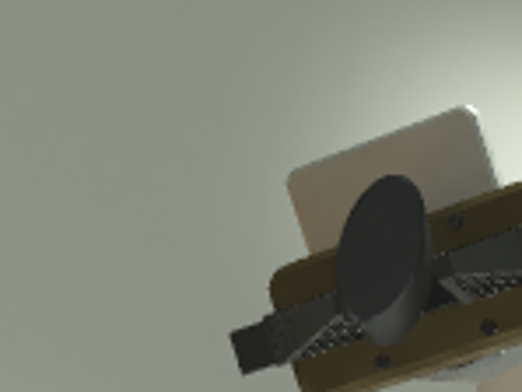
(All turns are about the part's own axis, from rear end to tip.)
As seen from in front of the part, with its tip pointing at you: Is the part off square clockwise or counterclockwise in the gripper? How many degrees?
clockwise, 30°

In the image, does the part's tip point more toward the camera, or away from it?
toward

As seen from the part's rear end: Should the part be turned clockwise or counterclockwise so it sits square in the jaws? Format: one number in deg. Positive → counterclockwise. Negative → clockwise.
-30

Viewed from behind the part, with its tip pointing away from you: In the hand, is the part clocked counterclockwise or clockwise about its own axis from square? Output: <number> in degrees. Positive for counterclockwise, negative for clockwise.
30
